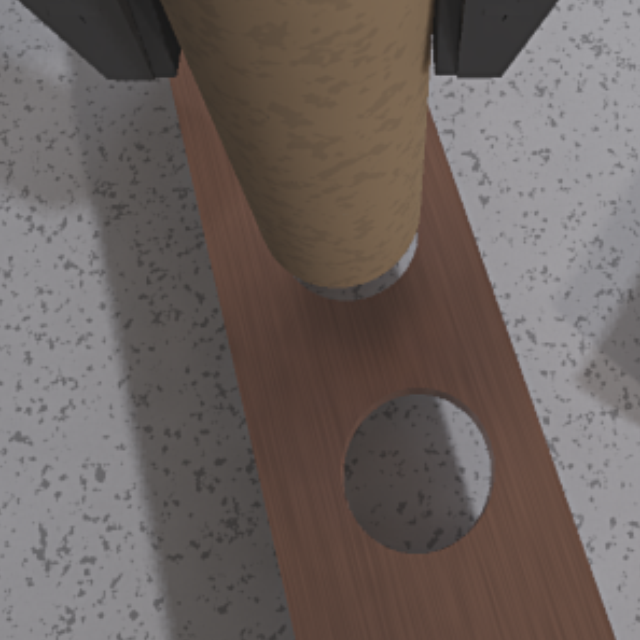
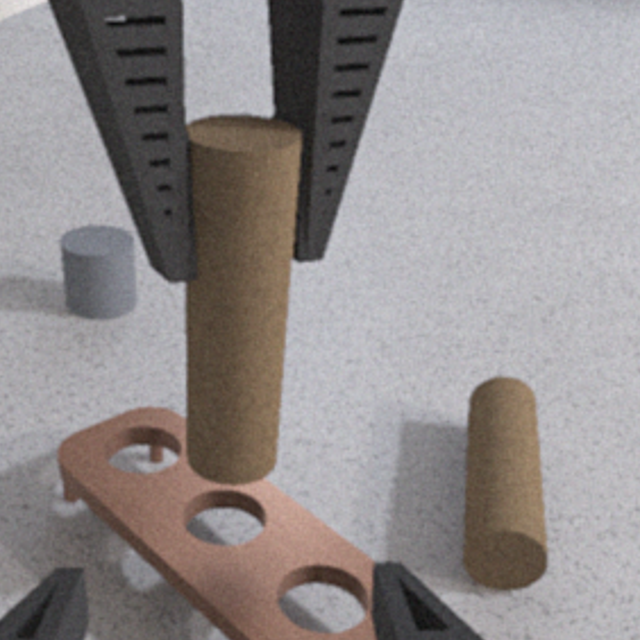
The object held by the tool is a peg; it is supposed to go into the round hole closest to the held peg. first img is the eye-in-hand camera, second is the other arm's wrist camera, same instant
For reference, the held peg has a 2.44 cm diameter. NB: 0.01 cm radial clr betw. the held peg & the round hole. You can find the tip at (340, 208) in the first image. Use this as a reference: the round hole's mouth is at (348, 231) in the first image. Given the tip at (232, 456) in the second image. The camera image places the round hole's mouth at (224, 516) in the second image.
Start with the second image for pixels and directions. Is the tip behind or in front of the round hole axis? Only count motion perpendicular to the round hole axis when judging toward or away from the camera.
in front
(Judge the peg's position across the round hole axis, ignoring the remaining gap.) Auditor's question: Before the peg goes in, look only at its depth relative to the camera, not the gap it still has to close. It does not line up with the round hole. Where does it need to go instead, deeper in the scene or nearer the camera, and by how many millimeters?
Deeper in the scene, 3.8 mm
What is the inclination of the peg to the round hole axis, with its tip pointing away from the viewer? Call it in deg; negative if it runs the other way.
0
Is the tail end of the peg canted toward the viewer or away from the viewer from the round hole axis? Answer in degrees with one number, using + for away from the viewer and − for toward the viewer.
0
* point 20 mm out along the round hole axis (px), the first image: (343, 193)
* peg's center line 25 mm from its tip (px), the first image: (329, 145)
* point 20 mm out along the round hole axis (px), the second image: (226, 462)
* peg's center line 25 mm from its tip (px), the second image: (234, 378)
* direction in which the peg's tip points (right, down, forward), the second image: [-0.05, 0.78, 0.63]
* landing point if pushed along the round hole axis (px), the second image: (229, 525)
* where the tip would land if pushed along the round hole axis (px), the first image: (347, 253)
